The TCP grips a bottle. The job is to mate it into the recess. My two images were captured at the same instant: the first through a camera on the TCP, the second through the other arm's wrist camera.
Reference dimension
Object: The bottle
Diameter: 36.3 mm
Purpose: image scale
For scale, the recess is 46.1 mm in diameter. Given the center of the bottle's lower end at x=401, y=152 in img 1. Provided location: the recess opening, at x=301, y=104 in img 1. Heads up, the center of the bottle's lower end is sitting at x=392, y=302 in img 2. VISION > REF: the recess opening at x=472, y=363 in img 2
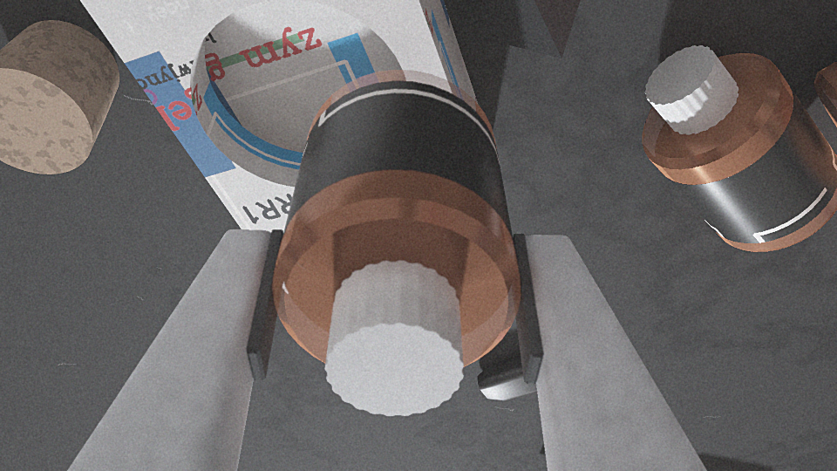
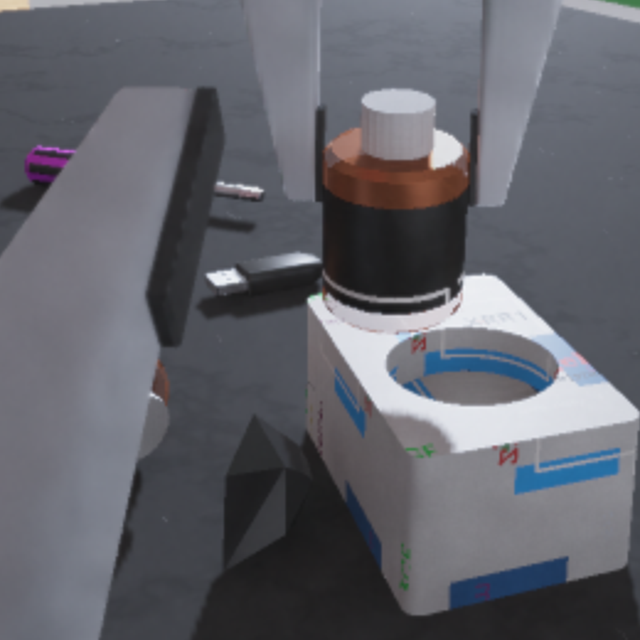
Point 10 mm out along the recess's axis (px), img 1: x=295, y=131
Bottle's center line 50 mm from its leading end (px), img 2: x=397, y=122
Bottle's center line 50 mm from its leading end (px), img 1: x=395, y=341

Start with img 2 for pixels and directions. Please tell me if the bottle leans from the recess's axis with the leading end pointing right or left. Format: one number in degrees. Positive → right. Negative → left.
0

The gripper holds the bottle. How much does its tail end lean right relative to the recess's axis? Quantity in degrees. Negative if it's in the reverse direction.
0
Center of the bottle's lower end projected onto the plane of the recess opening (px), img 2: x=390, y=362
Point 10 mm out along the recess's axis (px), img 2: x=473, y=328
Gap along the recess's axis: 17 mm
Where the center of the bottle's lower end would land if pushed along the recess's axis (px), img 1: x=402, y=104

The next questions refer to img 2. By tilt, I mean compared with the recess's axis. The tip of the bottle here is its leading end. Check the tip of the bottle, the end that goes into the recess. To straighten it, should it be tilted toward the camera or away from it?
Toward the camera

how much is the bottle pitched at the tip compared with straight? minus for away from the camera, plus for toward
-5°

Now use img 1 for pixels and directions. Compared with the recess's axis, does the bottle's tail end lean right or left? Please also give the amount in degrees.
Left, 1°
